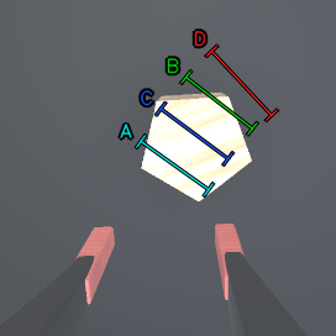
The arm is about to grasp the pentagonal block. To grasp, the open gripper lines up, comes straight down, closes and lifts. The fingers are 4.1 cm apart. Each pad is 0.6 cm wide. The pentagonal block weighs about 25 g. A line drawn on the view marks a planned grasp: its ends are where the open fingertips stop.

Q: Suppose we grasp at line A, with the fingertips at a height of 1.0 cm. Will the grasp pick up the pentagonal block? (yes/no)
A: yes
